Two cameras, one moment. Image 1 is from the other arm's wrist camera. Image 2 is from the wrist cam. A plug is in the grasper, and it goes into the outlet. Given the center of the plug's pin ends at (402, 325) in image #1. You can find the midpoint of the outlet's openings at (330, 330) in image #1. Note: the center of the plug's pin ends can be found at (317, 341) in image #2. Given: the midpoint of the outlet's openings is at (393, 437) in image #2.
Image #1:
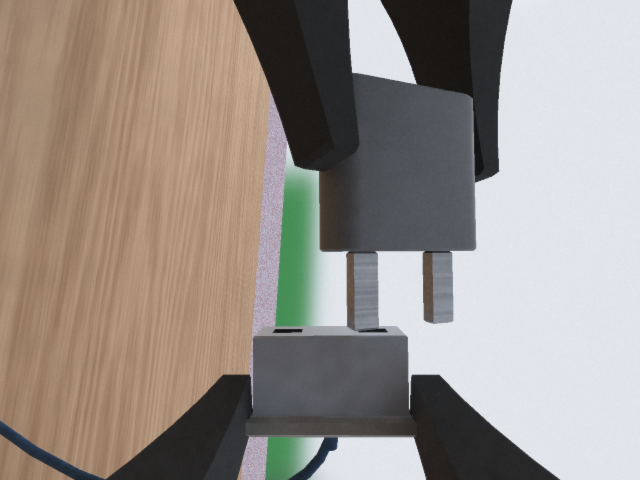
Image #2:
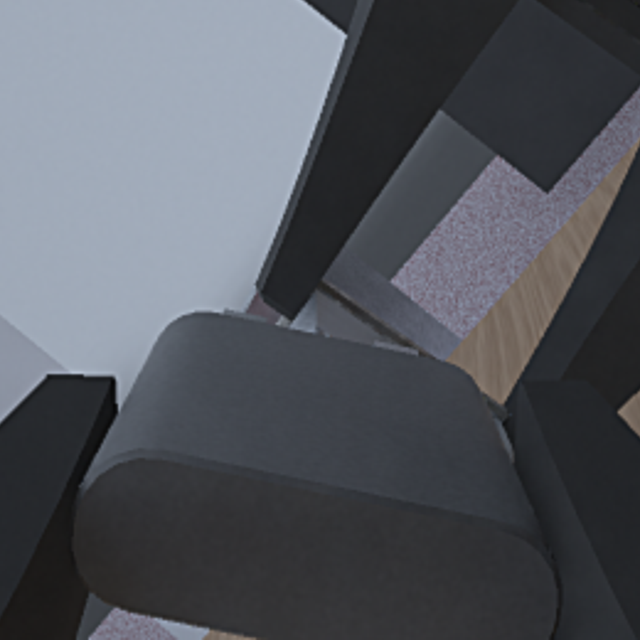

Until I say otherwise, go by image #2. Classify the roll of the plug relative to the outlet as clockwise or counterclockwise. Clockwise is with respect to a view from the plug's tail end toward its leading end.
counterclockwise
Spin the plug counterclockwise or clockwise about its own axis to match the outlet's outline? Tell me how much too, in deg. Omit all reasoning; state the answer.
clockwise, 23.7 deg
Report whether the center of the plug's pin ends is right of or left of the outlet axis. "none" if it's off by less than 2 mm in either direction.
left
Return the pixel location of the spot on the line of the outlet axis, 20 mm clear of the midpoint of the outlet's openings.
(405, 506)
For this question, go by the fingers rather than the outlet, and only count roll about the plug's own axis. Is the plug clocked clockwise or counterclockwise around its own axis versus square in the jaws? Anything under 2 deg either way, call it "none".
clockwise
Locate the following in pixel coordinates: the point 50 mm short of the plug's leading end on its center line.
(315, 523)
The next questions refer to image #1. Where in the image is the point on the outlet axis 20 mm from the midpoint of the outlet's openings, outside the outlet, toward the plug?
(329, 253)
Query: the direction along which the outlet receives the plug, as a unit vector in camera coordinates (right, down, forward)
[0.01, 1.00, -0.04]
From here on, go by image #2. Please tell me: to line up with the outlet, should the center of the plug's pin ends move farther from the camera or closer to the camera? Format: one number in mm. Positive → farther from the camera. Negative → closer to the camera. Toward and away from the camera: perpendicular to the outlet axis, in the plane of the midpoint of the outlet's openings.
16.0
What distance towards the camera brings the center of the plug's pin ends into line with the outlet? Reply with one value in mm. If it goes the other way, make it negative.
-16.0
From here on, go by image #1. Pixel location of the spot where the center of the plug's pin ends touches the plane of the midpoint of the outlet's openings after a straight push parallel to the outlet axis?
(402, 334)
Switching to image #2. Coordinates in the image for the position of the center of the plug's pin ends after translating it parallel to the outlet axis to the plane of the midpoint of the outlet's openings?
(317, 336)
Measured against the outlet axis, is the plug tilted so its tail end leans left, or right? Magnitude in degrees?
0.0 deg
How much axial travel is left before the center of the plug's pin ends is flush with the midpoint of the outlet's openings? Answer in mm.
2.3 mm
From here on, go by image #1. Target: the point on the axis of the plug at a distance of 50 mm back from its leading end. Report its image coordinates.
(399, 124)
